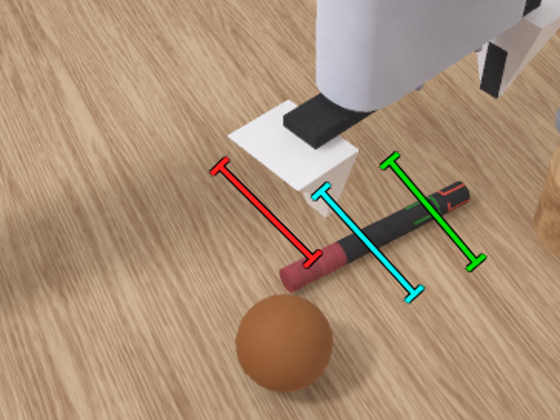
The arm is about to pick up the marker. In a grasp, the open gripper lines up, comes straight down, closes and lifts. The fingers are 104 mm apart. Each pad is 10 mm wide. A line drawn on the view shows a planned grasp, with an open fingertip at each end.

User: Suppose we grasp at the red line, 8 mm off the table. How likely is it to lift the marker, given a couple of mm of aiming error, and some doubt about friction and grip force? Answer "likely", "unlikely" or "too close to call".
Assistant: unlikely
